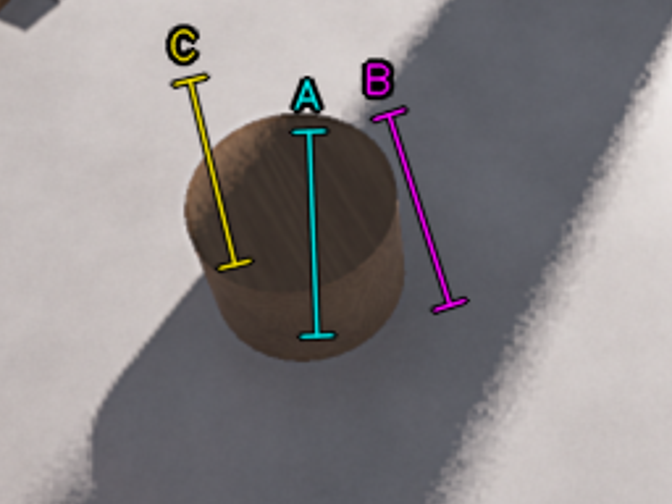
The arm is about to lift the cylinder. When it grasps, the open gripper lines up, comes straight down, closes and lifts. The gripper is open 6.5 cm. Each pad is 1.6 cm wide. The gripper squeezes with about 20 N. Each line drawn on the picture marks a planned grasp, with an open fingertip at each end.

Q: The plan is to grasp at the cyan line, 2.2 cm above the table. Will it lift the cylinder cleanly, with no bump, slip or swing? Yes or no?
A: Yes
